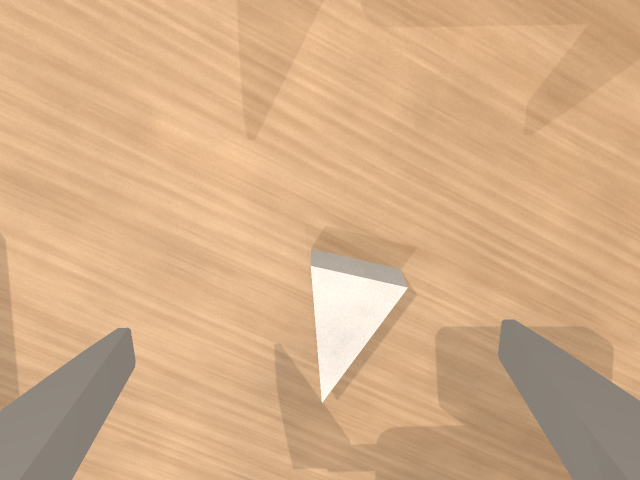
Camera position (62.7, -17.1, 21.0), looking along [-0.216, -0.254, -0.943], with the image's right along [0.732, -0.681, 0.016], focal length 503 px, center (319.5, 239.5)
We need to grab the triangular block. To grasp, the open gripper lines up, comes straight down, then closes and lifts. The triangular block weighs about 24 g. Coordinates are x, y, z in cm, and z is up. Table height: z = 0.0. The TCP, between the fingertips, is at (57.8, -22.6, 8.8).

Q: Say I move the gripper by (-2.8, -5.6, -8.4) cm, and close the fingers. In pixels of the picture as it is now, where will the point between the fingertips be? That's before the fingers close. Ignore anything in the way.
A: (351, 359)

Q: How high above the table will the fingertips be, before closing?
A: 0.4 cm

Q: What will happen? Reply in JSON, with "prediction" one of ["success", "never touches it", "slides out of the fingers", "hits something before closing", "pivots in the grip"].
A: {"prediction": "success"}

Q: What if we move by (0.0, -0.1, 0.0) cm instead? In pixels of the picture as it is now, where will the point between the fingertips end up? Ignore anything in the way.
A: (320, 344)

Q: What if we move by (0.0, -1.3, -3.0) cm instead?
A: (341, 321)

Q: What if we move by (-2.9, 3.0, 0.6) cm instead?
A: (161, 347)

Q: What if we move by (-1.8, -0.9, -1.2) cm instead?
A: (293, 375)

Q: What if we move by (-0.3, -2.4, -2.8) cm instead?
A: (358, 349)

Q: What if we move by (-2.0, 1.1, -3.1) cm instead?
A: (251, 307)

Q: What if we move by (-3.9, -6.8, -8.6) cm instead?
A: (351, 386)

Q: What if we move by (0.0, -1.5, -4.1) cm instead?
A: (343, 307)
